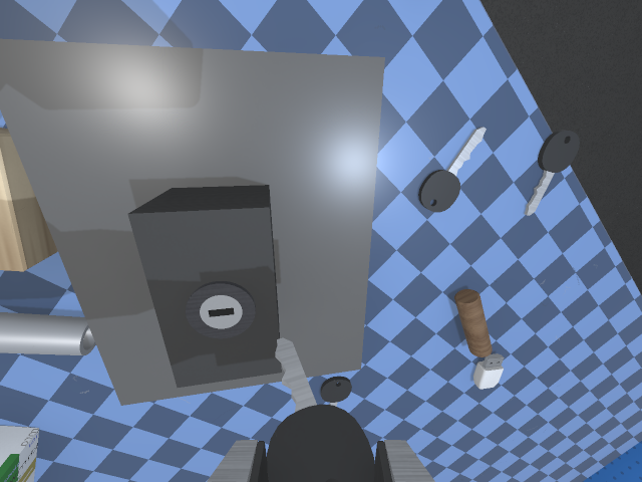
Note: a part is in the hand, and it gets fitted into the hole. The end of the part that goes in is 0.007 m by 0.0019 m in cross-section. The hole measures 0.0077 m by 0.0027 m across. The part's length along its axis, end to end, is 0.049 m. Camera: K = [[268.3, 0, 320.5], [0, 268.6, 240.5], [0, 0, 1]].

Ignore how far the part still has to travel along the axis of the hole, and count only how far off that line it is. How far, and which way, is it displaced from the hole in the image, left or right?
19.6 mm right

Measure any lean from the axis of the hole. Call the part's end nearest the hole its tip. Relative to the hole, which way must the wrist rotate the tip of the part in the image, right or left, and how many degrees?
Right, 10.9 degrees

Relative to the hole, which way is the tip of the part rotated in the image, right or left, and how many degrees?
Left, 10.9 degrees

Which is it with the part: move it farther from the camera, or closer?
Move it closer to the camera, 8.8 mm.

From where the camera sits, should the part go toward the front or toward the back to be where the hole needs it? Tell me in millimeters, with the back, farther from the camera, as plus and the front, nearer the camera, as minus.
-8.8 mm

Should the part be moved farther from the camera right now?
No
